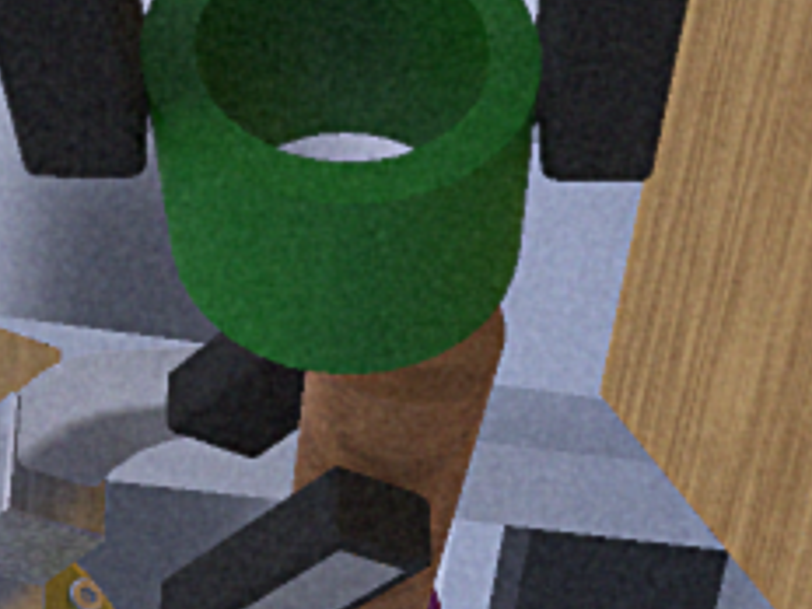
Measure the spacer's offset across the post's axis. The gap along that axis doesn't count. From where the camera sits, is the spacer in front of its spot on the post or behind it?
in front

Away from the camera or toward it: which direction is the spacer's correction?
Away from the camera.

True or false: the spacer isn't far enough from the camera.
True

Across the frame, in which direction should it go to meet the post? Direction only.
right

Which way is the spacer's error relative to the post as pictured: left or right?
Left

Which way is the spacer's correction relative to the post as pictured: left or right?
Right

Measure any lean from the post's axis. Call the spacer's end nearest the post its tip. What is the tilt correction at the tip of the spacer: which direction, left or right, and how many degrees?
Left, 6°

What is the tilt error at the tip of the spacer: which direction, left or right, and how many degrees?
Right, 6°

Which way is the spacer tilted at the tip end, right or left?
Right
